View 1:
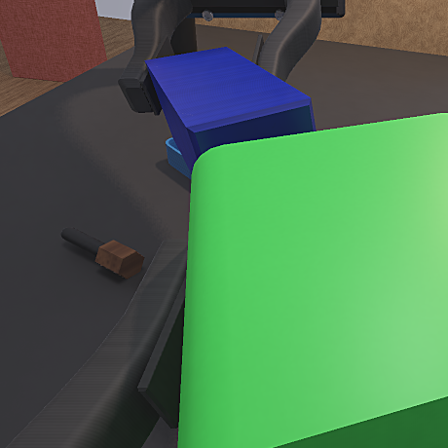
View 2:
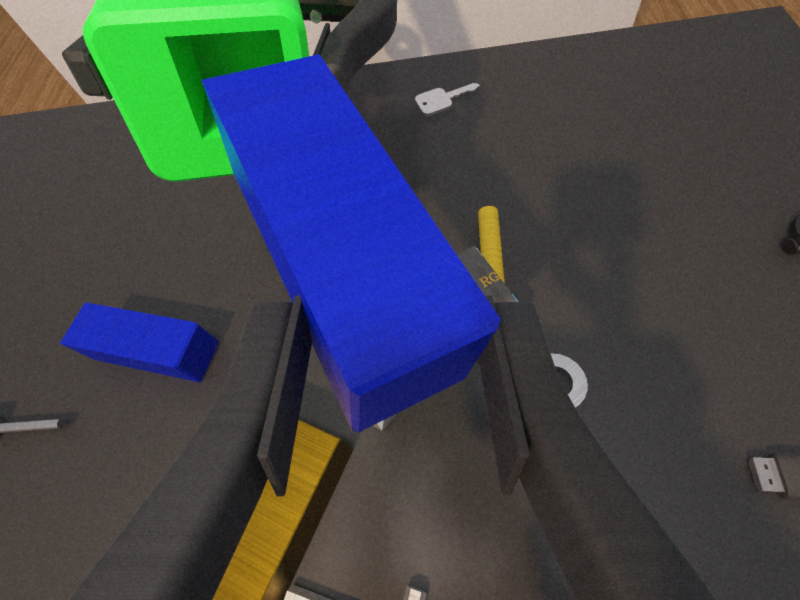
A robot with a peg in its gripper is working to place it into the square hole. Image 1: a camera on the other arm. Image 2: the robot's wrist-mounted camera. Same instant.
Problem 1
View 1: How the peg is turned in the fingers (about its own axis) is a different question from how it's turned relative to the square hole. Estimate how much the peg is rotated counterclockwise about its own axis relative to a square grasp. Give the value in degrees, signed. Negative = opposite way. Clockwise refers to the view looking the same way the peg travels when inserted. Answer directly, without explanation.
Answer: -5

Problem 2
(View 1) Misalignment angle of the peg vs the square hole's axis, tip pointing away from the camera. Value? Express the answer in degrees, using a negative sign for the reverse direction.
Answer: -9

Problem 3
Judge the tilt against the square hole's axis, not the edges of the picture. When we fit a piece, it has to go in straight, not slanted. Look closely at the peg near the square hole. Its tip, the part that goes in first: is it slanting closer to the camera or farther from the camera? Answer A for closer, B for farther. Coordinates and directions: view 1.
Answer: A

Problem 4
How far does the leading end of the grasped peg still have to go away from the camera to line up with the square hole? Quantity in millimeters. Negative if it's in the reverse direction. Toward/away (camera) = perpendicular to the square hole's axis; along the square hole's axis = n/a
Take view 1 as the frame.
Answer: +1

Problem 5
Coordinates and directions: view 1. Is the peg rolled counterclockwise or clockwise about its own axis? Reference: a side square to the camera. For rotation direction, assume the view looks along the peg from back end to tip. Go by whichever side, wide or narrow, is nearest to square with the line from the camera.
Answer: Counterclockwise
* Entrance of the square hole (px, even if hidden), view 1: (315, 209)
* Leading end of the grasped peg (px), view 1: (267, 171)
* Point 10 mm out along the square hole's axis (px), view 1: (307, 181)
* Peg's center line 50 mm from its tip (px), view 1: (216, 113)
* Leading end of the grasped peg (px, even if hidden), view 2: (271, 115)
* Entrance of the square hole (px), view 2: (237, 88)
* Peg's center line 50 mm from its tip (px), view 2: (355, 265)
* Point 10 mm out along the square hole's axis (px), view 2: (238, 107)
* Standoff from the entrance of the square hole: 16 mm
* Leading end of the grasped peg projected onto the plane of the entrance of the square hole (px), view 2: (268, 84)
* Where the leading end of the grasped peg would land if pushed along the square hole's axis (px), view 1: (275, 215)
